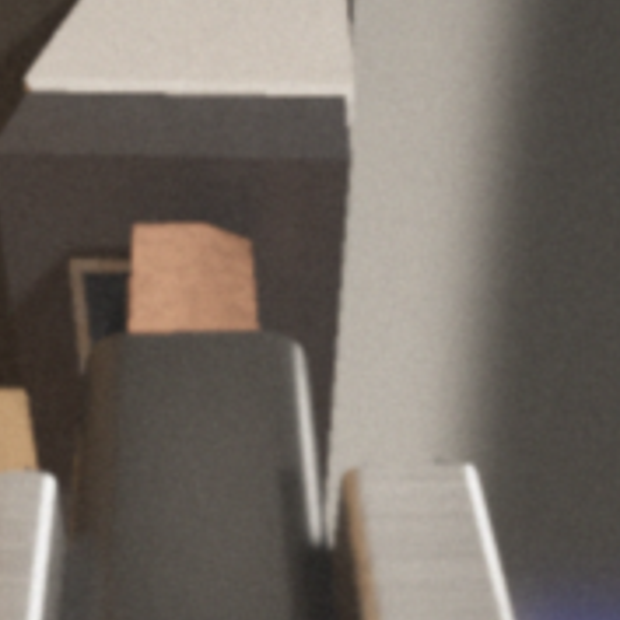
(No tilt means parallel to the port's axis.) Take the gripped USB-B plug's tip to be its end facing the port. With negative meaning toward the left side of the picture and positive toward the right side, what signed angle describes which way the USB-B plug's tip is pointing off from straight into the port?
-8°
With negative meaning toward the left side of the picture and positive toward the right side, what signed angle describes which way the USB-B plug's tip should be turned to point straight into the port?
+8°
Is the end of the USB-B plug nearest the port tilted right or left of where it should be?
left
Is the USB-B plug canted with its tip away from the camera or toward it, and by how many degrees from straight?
Tip toward the camera, 8°
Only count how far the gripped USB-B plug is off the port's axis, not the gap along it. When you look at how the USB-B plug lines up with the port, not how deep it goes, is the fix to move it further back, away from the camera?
Yes
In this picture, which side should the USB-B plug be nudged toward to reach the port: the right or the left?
It should be nudged toward the left.
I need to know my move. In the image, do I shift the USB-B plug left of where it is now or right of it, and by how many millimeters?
Left of it, 2.9 mm
